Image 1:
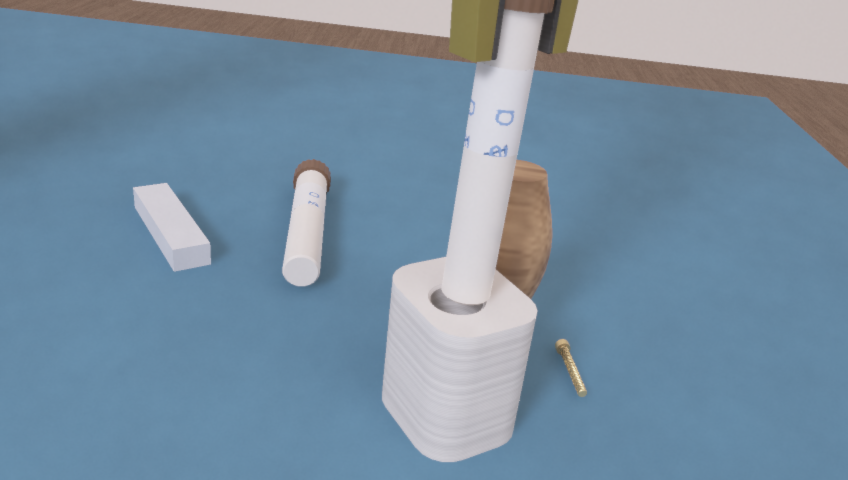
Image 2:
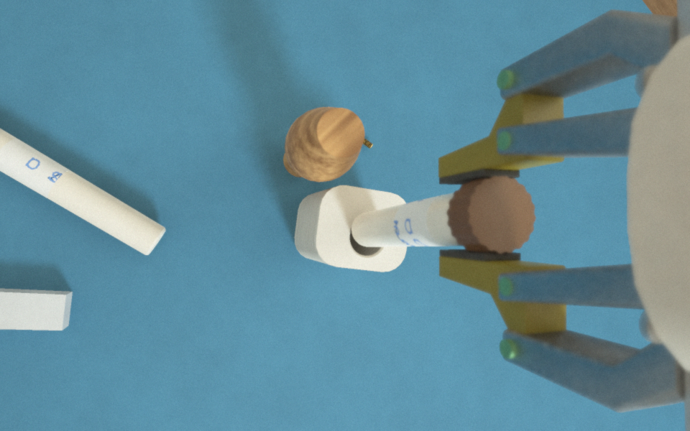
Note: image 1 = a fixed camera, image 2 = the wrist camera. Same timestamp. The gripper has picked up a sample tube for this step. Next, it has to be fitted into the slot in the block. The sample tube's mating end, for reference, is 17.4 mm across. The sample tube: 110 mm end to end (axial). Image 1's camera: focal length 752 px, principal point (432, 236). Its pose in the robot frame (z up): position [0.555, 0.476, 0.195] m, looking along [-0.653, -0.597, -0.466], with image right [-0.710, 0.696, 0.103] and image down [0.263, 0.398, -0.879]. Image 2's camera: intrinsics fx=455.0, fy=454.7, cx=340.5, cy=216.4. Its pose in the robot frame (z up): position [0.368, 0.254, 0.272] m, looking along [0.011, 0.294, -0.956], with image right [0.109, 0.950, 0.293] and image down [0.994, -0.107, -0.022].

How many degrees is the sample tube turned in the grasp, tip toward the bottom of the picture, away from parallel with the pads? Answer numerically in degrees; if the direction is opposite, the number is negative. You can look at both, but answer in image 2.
+3
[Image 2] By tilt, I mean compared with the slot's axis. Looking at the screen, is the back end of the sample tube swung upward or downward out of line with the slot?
upward
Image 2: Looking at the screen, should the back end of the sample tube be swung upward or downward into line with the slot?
downward
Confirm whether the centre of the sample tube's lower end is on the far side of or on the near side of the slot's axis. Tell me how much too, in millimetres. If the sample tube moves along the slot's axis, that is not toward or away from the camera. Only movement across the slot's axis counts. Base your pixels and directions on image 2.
near side, 0.6 mm
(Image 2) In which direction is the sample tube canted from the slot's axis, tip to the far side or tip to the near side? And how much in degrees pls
far side, 1°
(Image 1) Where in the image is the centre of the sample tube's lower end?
(465, 293)
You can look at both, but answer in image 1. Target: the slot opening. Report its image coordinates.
(457, 298)
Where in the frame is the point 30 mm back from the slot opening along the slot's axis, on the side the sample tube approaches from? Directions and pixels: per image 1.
(467, 222)
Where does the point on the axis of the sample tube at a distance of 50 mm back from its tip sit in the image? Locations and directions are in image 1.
(488, 160)
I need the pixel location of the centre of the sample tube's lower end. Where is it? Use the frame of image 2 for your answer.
(367, 229)
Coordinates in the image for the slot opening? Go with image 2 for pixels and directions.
(367, 237)
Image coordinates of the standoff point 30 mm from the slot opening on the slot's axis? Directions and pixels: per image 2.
(391, 239)
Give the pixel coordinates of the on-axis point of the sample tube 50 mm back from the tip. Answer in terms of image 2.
(409, 224)
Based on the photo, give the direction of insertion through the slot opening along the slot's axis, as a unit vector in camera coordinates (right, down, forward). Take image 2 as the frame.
[-0.29, 0.02, 0.96]
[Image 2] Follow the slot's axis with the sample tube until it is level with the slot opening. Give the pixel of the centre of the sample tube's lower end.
(366, 229)
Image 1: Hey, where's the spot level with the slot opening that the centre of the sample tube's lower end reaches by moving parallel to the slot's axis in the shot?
(465, 294)
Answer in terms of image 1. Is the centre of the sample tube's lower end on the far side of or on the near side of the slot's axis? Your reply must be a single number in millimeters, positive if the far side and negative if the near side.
+3.2
